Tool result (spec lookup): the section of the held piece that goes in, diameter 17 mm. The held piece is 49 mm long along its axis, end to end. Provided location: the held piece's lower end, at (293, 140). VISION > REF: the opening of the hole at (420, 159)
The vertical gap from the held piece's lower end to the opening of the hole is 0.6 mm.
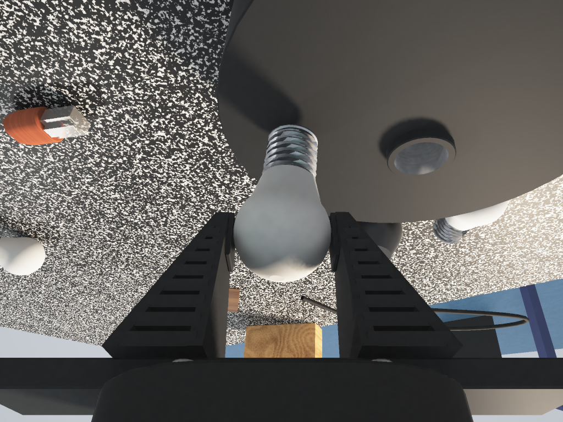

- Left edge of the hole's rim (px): (394, 161)

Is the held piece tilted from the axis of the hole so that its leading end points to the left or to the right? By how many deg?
Right, 3°

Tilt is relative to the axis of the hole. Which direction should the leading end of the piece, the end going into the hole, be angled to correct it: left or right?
left
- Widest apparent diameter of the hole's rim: 55 px
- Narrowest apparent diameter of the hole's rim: 31 px

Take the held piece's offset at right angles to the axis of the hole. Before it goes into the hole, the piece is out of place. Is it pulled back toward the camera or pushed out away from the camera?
Pulled back

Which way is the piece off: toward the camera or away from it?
Toward the camera, 16.8 mm.
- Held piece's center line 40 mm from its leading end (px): (280, 248)
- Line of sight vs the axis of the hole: 53°
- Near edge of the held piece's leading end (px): (288, 124)
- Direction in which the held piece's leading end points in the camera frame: [0.10, -0.85, 0.52]

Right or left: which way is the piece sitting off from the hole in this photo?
left

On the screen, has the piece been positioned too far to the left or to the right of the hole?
It has been positioned too far to the left.
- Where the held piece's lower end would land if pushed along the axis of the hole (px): (293, 139)
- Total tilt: 3°
